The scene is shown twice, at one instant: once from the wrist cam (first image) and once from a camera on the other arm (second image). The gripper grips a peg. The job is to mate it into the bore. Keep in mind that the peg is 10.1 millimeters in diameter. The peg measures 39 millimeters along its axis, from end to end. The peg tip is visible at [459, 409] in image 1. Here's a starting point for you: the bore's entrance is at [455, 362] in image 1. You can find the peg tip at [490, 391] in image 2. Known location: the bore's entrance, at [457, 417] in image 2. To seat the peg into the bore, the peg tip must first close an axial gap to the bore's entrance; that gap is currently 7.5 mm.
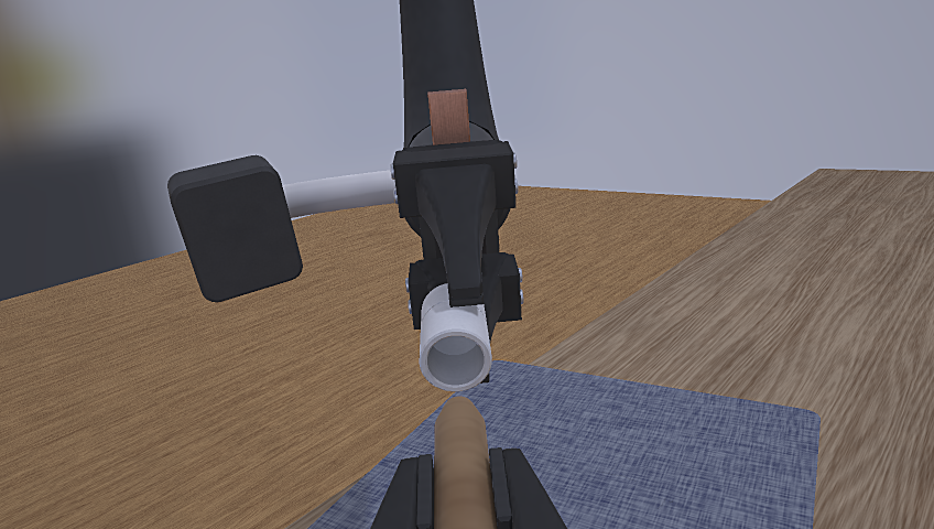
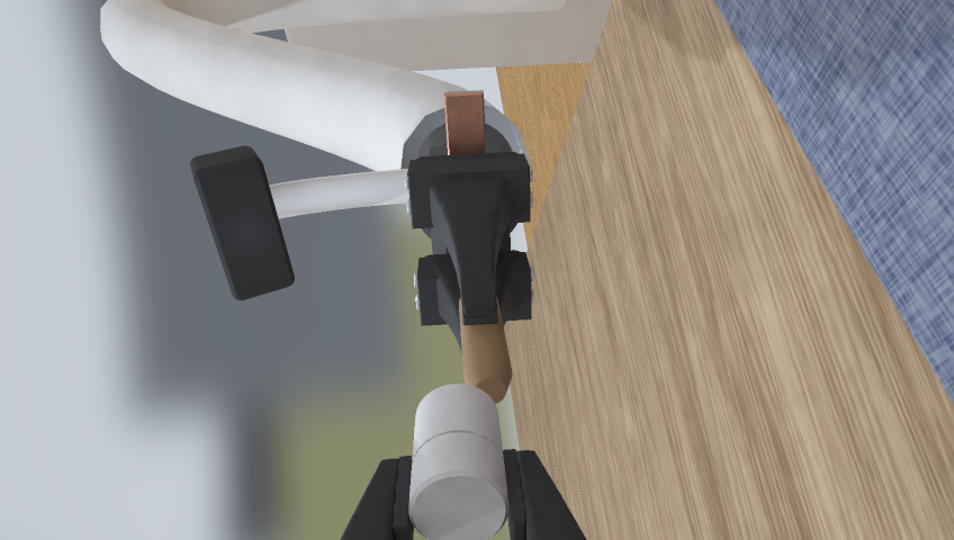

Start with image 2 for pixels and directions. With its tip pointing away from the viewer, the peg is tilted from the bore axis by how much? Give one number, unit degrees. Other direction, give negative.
0
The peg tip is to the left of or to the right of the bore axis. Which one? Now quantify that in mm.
6.7 mm right
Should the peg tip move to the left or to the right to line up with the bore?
Left
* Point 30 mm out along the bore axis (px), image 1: [460, 456]
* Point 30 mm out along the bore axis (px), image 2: [455, 337]
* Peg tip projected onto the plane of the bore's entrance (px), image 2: [492, 414]
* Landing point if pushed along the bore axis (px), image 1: [457, 388]
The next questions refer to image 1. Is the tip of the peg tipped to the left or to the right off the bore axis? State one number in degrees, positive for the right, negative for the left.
0
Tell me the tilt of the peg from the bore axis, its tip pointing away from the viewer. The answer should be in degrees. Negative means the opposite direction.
1
